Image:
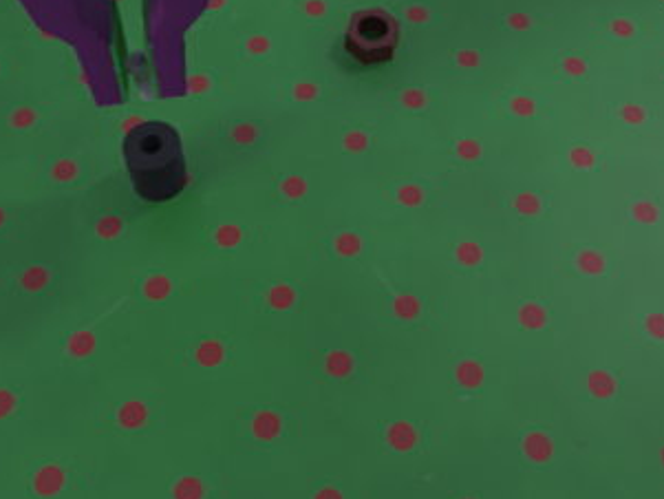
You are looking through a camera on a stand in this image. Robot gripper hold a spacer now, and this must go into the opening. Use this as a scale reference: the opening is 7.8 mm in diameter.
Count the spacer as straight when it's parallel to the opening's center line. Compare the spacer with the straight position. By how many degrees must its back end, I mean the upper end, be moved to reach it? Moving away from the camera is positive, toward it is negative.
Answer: -6°
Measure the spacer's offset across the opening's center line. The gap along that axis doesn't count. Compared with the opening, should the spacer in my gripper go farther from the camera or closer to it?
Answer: It should go closer to the camera.
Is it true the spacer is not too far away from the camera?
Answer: No
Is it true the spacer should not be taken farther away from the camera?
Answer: Yes
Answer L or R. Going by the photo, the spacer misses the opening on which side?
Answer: R
